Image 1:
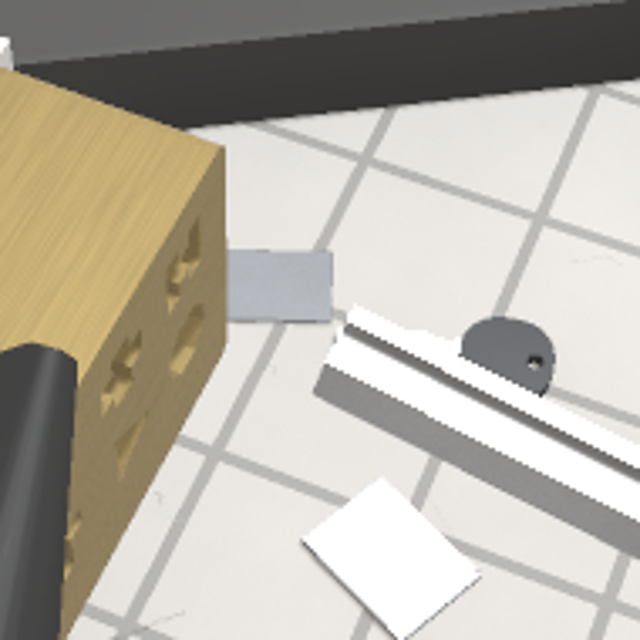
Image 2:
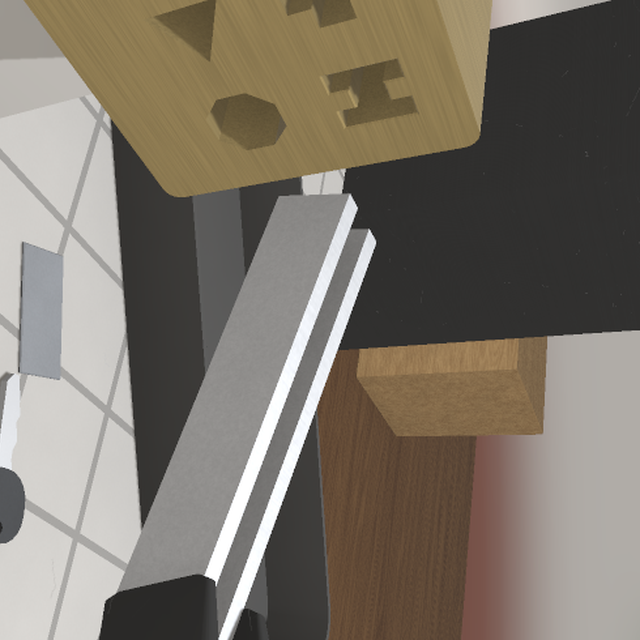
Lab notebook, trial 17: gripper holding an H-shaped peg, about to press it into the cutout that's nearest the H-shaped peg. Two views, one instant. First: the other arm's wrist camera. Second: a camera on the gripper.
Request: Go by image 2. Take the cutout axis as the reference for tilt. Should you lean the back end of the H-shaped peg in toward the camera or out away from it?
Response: toward
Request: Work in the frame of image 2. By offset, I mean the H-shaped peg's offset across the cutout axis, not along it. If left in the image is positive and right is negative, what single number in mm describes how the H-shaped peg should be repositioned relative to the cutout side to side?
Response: -3.1 mm
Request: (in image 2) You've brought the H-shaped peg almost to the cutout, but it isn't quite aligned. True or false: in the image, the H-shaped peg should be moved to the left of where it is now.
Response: False
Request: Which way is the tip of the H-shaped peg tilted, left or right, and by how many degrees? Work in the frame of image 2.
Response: Right, 10 degrees
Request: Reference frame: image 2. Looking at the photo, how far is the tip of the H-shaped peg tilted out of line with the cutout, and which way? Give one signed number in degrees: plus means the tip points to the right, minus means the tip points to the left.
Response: 10°
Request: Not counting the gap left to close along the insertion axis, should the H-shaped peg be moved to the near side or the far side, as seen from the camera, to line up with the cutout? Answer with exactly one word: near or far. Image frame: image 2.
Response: far
